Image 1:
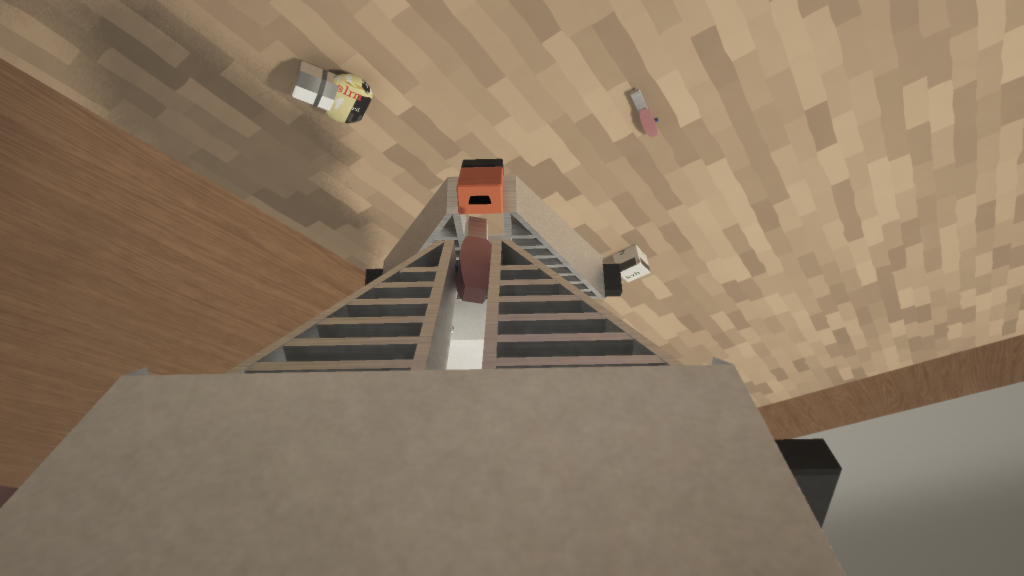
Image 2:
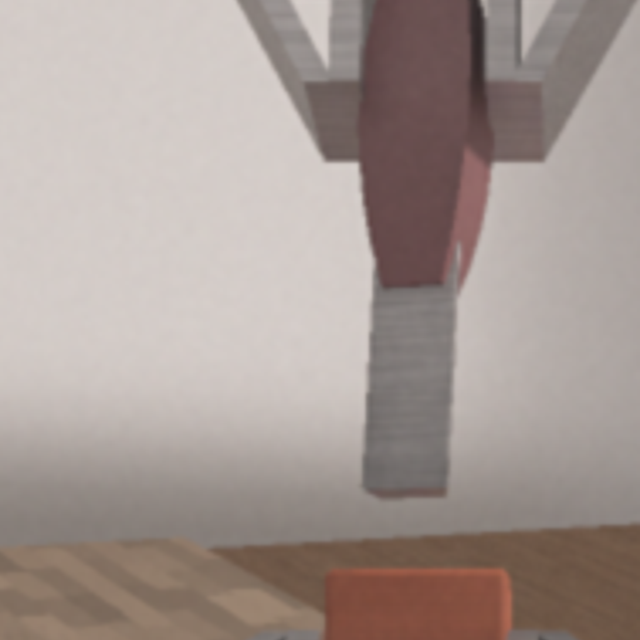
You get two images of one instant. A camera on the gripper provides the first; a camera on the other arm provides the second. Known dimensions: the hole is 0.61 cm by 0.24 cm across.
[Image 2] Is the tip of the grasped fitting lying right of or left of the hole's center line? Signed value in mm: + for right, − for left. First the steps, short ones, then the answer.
Tip at [408, 493], hole at [420, 582]
Gap along the axis ≈ 5.0 mm
Pushed straight in, it lands at [407, 568]
Its miss has a component of 13.5 px left
Scale that way ≈ 15.31 px/mm
Offset = 13.5 / 15.31 = 0.9 mm
Final answer: -0.9
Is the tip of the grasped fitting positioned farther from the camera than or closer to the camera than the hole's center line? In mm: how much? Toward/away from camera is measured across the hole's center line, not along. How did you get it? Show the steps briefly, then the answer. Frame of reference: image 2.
Image 2: tip at [408, 493], hole at [420, 582]
Image 1: tip at [477, 221], hole at [479, 200]
Let g be the gap along the axis, d the offset away from image 2's camera, and s the offset to the right in image 2
s ≈ -0.9 mm
In image 2 it looks 5.8 mm out along the axis: 0.97 g - 0.25 d = 5.8
In image 1 it looks 5.4 mm out along the axis: 0.37 g - 0.9 d - 0.23 s = 5.4
Solving: g = 5.0 mm, d = -3.7 mm
Final answer: Closer, 3.7 mm
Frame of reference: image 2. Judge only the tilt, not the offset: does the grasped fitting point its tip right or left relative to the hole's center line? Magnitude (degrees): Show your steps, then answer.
Tip at [408, 493]
30 mm back along its center line: [430, 67]
If it were straight, that would be at [414, 65]
The difference has a component of 15.6 px right
At about 14.84 px/mm, that's 15.6 / 14.84 = 1.1 mm
Its rear end leans asin(1.1 / 30) = 2° that way, so its tip points left
Final answer: Left, 2°
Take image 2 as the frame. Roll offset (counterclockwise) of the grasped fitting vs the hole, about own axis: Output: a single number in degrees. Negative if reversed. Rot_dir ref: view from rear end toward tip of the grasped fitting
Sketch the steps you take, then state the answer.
Across its tip, its midline runs from [366, 495] to [451, 491]
Matched to the hole, that would run from [364, 492] to [452, 494]
So it's rolled about 13° clockwise
Final answer: -13
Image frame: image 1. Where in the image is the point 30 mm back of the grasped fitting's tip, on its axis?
[474, 275]
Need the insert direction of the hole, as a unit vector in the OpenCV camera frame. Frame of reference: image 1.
[0.00, -0.49, 0.87]
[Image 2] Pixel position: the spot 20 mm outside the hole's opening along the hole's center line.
[424, 297]
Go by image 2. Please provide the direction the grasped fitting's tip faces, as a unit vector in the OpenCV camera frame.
[-0.03, 0.98, -0.18]
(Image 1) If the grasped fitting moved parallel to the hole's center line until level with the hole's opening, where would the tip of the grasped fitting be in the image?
[478, 213]
